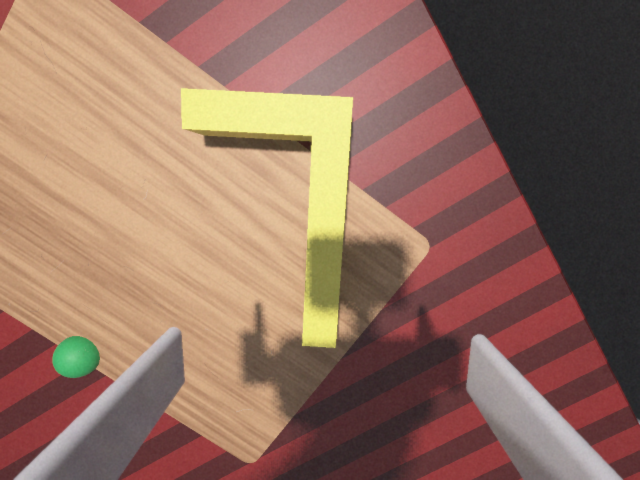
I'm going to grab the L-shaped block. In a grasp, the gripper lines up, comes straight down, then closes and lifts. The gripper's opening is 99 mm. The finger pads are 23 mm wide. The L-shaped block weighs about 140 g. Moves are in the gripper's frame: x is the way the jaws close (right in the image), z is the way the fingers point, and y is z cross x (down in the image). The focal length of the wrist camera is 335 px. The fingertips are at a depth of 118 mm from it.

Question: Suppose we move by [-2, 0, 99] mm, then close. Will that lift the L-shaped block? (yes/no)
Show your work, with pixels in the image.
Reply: Open fingertips: [245, 274] and [400, 277]
Their height above the table: 20 mm
Way in: clear.
The fingers overlap it by 13 mm from their tips.
Width at the pads: 21 mm
Once gripped, the pads press on it head-on.
Weight: about 140 g
Center of mass: [302, 191], 55 mm horizontally from the middle of where it's gripped
The pads can hold that.
Answer: yes
